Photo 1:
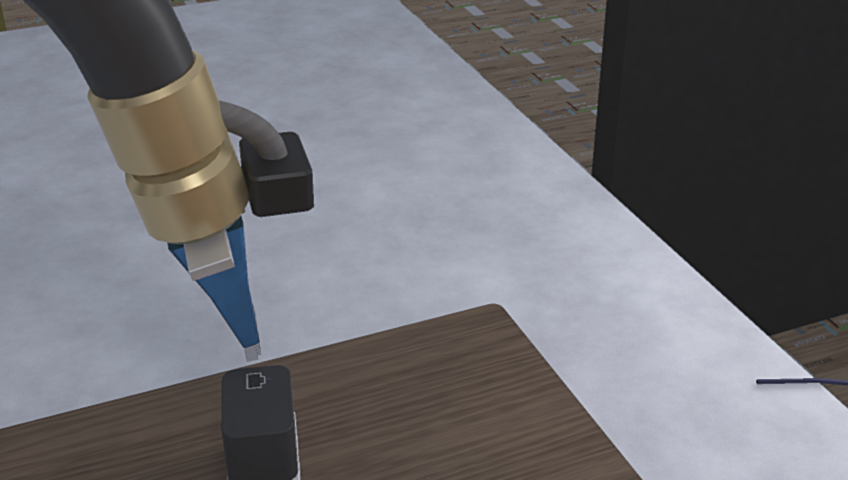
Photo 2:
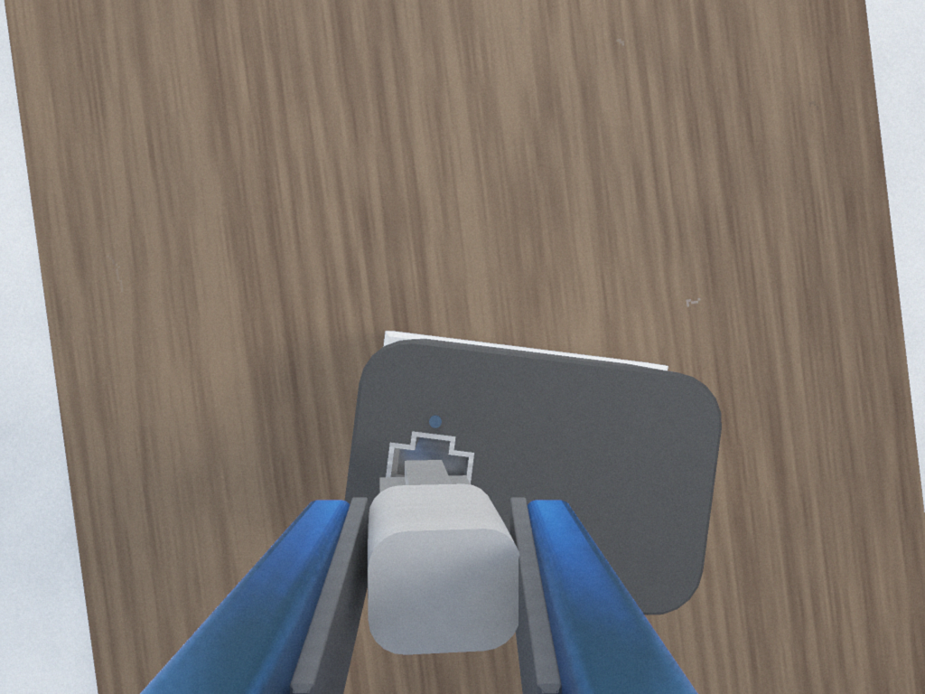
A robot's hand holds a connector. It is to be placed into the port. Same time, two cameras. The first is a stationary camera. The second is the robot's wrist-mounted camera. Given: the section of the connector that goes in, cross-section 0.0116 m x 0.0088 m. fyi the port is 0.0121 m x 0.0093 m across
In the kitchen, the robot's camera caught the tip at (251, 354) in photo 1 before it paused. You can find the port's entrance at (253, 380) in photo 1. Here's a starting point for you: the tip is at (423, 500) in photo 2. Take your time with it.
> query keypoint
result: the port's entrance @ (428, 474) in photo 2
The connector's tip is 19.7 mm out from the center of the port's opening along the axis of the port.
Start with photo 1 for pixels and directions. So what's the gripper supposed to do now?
Tilt the connector's tail end 7° away from the camera, pivoting on its tip. Twist it 7° clockwise, as seen from its tail end. Then slide it straight in.
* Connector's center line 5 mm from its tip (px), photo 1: (250, 347)
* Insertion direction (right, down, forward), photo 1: [0.01, 0.84, 0.54]
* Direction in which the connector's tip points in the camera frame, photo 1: [0.01, 0.77, 0.64]
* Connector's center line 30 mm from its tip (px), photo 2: (442, 580)
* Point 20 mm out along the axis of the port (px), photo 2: (422, 501)
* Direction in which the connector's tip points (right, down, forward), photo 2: [-0.11, -0.06, 0.99]
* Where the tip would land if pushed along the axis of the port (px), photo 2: (429, 473)
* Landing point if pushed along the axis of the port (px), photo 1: (254, 380)

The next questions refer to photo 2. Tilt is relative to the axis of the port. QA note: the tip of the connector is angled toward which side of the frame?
Left

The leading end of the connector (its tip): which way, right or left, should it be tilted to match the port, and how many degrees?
Right, 6°
